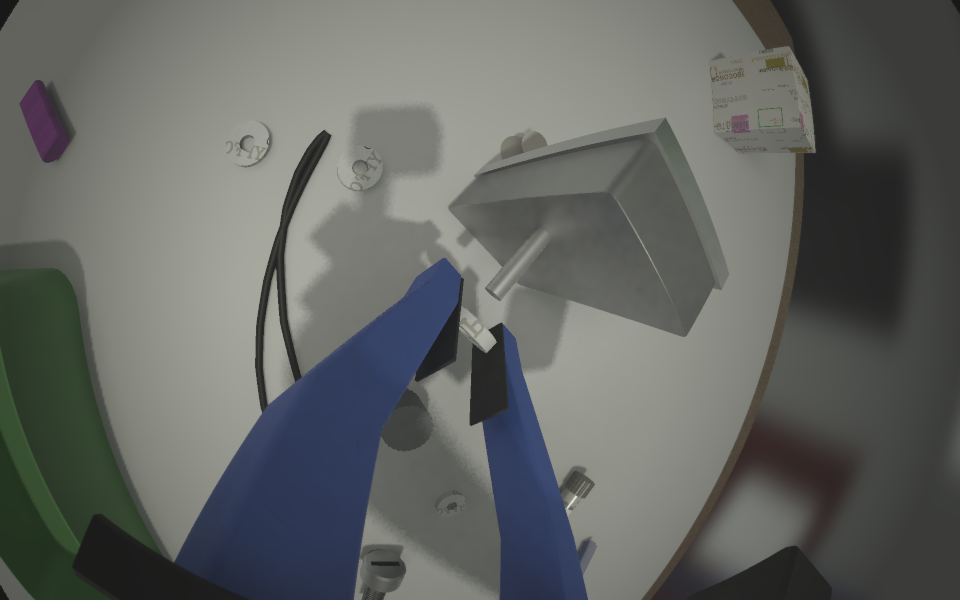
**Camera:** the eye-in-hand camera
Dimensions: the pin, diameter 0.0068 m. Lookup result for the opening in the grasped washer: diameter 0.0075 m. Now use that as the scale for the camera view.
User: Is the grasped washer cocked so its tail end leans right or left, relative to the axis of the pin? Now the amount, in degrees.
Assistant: left, 4 deg
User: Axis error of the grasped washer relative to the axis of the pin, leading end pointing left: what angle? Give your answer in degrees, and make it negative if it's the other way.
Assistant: -4
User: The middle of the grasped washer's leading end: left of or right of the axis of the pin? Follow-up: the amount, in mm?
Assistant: right, 0.3 mm
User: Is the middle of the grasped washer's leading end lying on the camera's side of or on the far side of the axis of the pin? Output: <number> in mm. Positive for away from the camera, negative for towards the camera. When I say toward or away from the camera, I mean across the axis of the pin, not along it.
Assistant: -0.8
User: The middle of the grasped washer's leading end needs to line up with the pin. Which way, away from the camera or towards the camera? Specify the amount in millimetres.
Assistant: away, 0.8 mm
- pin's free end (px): (492, 294)
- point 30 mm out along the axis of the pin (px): (434, 364)
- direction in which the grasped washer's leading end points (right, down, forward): [0.68, -0.71, 0.16]
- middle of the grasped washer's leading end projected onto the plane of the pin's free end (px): (493, 294)
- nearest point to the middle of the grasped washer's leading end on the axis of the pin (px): (471, 319)
